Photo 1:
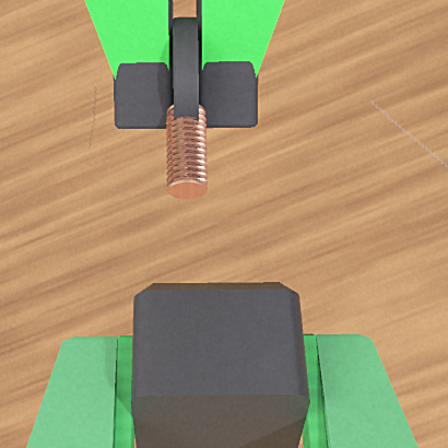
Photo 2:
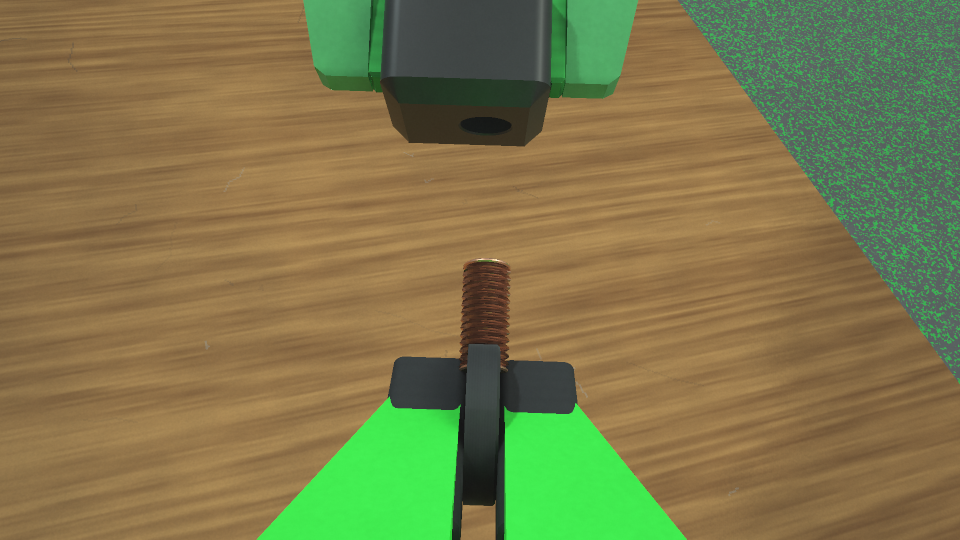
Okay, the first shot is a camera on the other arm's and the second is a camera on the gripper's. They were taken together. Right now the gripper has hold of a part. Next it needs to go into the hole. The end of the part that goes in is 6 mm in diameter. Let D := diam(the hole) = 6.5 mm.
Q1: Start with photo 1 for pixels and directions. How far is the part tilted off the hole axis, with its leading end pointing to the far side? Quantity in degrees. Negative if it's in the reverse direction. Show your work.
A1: Leading end at (187, 191)
20 mm back along its center line: (185, 74)
If it were straight, that would be at (185, 87)
The difference has a component of 14.8 px to the near side
At about 4.49 px/mm, that's 14.8 / 4.49 = 3.3 mm
Its back end leans asin(3.3 / 20) = 9° that way, so its leading end points to the far side
=> 9
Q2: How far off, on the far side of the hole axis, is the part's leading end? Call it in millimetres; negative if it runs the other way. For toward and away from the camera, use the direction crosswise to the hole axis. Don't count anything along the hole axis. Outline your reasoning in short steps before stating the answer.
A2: Photo 1: leading end at (187, 191), hole at (194, 310)
Photo 2: leading end at (487, 265), hole at (485, 126)
Let g be the gap along the axis, d the offset away from photo 1's camera, and s the offset to the right in photo 1
s ≈ -0.7 mm
In photo 1 it looks 16.8 mm out along the axis: 0.88 g - 0.48 d = 16.8
In photo 2 it looks 16.8 mm out along the axis: 0.94 g + 0.34 d = 16.8
Solving: g = 18.4 mm, d = -1.3 mm
=> -1.3
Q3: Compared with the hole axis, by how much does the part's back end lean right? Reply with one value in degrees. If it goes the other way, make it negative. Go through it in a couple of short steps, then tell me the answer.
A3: Leading end at (187, 191)
20 mm back along its center line: (185, 74)
If it were straight, that would be at (185, 87)
The difference has a component of 0.2 px right
At about 6.49 px/mm, that's 0.2 / 6.49 = 0.0 mm
Its back end leans asin(0.0 / 20) = 0° that way
=> 0
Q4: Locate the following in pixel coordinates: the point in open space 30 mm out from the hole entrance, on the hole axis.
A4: (191, 135)
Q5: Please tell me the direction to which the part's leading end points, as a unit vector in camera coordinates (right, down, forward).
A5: [0.00, 0.89, -0.46]
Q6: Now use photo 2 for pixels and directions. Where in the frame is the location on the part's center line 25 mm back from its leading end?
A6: (480, 474)
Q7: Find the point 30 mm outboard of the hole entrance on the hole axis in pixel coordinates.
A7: (477, 361)
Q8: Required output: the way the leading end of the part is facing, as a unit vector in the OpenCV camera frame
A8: [0.03, -0.94, 0.34]
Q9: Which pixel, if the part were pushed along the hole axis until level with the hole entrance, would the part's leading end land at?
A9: (491, 122)
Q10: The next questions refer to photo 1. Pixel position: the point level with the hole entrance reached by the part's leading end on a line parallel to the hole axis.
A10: (189, 304)
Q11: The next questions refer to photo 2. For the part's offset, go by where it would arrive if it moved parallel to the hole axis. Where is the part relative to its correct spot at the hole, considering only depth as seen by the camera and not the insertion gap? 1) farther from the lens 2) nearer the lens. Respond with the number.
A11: 2
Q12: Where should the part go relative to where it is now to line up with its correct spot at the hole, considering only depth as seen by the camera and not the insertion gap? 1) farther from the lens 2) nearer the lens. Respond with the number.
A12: 1
